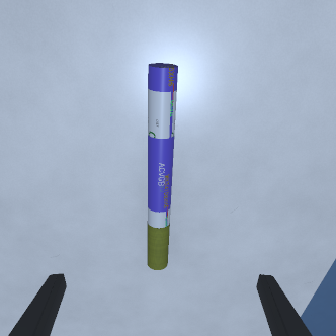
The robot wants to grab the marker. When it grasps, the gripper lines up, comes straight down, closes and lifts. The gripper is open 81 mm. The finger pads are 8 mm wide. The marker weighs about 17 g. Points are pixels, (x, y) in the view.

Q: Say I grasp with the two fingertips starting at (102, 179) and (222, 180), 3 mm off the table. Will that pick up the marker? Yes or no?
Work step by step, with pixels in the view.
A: Way in: clear.
The fingers overlap it by 13 mm from their tips.
Width at the pads: 15 mm
Once gripped, the pads press on it head-on.
Weight: about 17 g
Center of mass: (159, 184), 1 mm horizontally from the middle of where it's gripped
The pads can hold that.
Answer: Yes
